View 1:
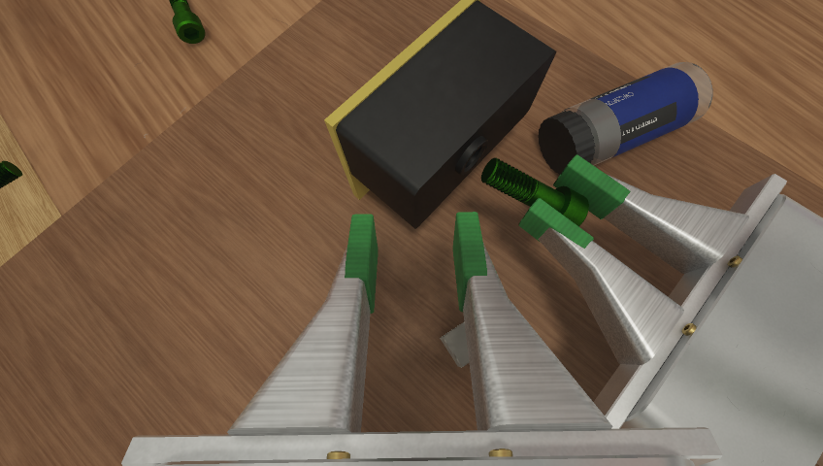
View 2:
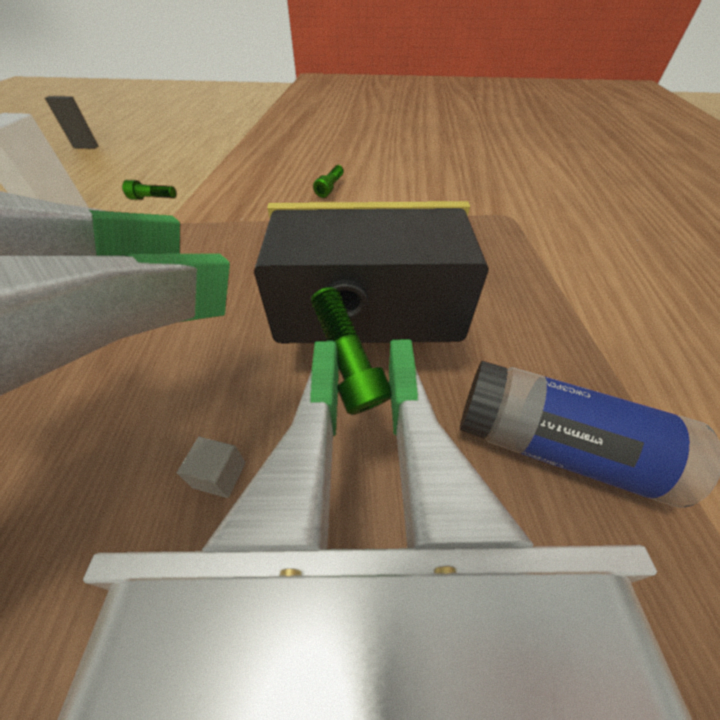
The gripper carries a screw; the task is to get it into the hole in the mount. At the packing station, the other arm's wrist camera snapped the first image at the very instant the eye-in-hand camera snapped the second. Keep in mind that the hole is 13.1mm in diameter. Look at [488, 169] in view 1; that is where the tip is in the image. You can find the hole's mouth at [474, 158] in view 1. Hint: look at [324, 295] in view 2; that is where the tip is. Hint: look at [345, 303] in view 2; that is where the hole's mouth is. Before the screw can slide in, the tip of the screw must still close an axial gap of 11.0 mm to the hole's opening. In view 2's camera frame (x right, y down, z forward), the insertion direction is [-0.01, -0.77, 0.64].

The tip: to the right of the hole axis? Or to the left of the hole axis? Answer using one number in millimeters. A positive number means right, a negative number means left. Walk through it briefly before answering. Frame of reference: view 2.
Tip at [324, 295], hole at [345, 303]
Gap along the axis ≈ 11.0 mm
Pushed straight in, it lands at [325, 278]
Its miss has a component of 20.9 px left
Scale that way ≈ 2.33 px/mm
Offset = 20.9 / 2.33 = 9.0 mm
So: -9.0
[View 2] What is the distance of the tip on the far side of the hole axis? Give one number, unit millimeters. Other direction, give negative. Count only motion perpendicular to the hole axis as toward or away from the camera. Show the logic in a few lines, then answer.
View 2: tip at [324, 295], hole at [345, 303]
View 1: tip at [488, 169], hole at [474, 158]
Let g be the gap along the axis, d the offset away from view 2's camera, and s the offset to the right in view 2
s ≈ -9.0 mm
In view 2 it looks -2.9 mm out along the axis: 0.66 g + 0.75 d + 0.03 s = -2.9
In view 1 it looks 7.5 mm out along the axis: 0.98 g + 0.17 d + 0.12 s = 7.5
Solving: g = 11.1 mm, d = -13.2 mm
So: -13.2
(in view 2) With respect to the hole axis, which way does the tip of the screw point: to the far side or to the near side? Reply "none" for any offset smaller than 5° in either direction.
Near side
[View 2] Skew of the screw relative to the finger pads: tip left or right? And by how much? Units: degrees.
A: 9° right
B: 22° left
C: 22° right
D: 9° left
B
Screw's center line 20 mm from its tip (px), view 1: [526, 189]
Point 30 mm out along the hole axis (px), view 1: [526, 198]
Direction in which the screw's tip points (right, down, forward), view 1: [-0.88, -0.39, -0.27]
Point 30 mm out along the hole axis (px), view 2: [343, 354]
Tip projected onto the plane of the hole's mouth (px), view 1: [468, 154]
